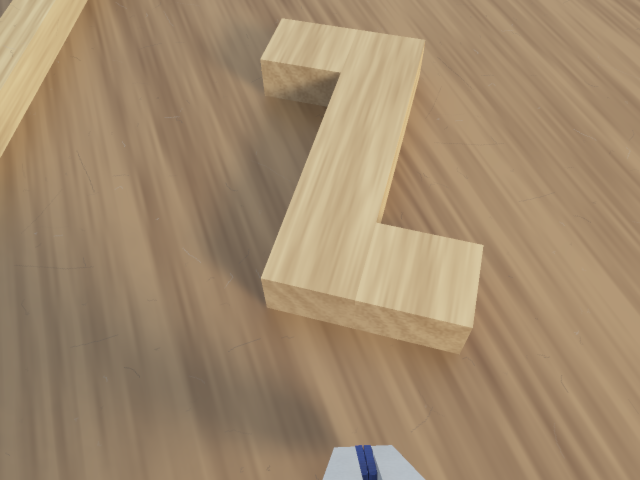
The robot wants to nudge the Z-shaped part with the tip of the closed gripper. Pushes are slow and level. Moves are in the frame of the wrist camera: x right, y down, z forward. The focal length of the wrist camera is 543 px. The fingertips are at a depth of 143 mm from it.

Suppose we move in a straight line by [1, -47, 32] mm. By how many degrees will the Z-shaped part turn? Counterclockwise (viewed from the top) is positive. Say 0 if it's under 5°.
0

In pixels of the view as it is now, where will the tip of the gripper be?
[358, 278]
